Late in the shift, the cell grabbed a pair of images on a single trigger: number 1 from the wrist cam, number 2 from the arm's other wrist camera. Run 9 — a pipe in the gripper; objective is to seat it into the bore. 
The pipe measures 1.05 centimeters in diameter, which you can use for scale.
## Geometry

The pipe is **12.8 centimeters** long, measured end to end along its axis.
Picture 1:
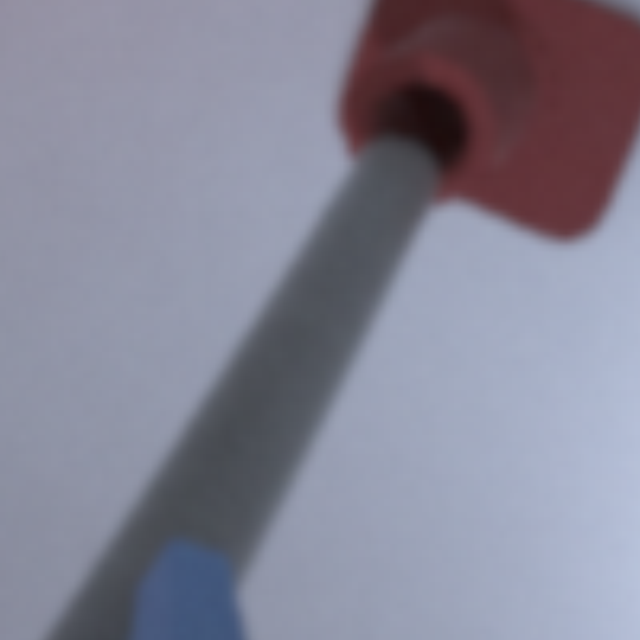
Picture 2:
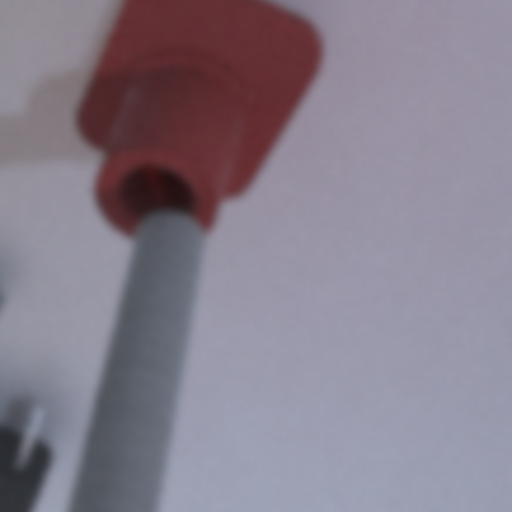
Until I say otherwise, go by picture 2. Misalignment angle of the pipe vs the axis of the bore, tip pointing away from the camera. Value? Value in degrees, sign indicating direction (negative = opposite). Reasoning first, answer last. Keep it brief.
If it were straight, the pipe would be seen about 44° from end-on
It's seen about 38° from end-on
Its back end leans 44 - 38 = 6° nearer to the camera, so its tip points further from the camera
Final answer: 6
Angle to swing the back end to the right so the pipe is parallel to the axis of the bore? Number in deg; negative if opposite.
-3
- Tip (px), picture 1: (394, 181)
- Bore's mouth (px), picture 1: (418, 131)
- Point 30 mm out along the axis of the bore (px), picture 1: (336, 208)
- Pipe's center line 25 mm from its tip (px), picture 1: (344, 271)
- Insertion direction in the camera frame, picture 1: [0.41, -0.17, 0.90]
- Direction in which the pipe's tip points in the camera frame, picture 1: [0.31, -0.25, 0.91]
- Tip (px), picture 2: (170, 242)
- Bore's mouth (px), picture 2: (155, 200)
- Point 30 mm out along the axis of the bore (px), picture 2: (106, 345)
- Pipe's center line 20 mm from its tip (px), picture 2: (151, 333)
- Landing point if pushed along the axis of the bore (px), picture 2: (181, 208)
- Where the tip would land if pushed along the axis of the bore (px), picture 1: (412, 162)
